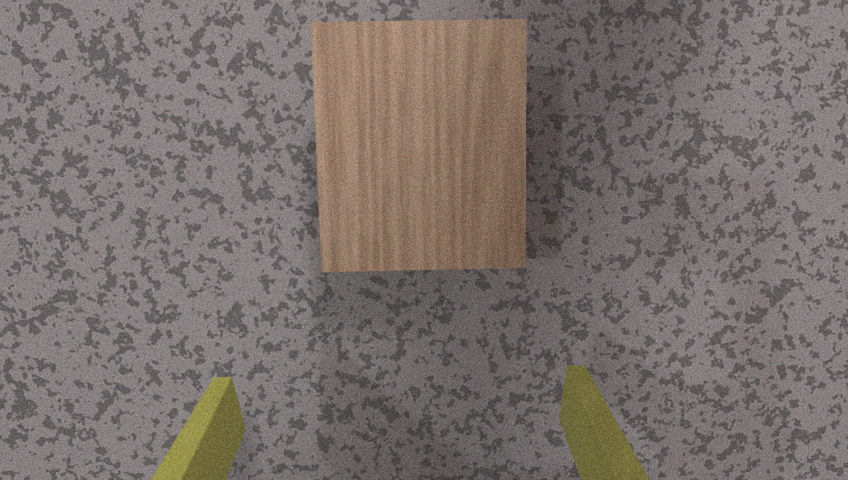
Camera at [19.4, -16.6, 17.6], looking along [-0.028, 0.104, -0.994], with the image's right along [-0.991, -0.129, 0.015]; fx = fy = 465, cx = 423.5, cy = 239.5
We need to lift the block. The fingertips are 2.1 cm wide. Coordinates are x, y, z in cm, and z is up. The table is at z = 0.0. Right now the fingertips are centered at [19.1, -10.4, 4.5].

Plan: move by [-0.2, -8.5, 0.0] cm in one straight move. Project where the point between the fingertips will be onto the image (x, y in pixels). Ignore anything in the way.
[445, 104]

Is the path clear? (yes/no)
yes

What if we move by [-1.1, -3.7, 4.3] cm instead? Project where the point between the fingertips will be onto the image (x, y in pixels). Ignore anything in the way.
[473, 322]

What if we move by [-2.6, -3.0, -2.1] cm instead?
[492, 293]

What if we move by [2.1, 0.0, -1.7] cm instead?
[339, 367]

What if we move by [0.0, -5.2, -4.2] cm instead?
[422, 216]

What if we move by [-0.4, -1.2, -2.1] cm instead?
[419, 338]

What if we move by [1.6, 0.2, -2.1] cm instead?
[355, 371]

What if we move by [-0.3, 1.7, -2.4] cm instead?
[405, 414]
